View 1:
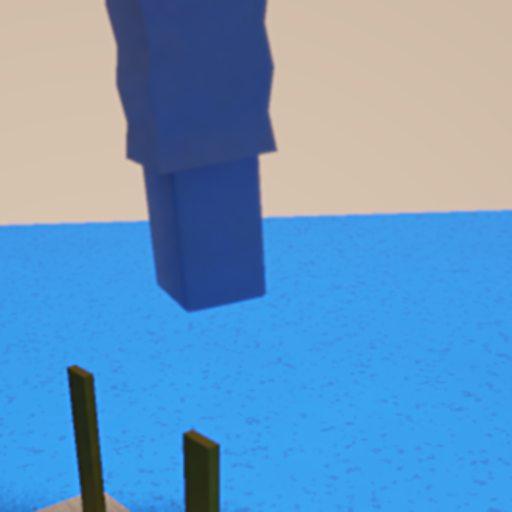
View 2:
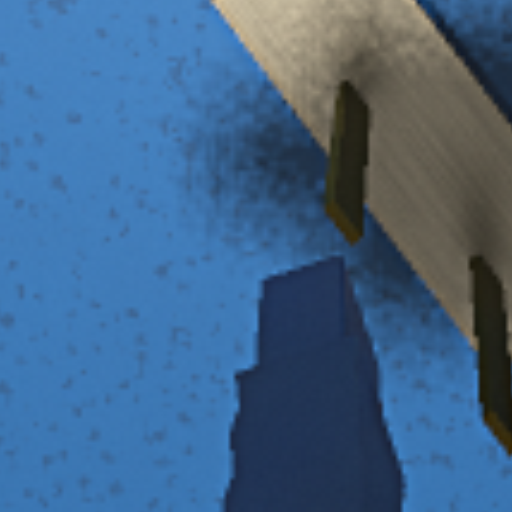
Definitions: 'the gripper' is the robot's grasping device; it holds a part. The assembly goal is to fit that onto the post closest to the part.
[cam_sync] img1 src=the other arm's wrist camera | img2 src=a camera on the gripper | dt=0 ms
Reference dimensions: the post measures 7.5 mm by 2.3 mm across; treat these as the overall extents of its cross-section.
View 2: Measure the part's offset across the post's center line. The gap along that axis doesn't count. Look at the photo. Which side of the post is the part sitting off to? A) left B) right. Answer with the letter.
A

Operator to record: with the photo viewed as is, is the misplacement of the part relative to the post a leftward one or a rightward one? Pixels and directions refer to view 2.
Leftward

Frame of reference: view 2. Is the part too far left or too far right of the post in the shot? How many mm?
Left, 2 mm

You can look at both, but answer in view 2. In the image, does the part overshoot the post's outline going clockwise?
Yes.

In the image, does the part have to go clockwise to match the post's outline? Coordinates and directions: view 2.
No.

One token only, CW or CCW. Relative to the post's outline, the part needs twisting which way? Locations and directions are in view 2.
CCW

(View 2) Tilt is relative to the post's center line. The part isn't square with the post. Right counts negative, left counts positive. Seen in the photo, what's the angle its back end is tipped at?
-4°

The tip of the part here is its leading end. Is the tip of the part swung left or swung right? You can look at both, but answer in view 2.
It's swung left.

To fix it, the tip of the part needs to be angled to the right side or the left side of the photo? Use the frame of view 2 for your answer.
It needs to be angled to the right side.

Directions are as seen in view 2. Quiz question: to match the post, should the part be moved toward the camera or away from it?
Away from it

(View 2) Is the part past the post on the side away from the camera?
No
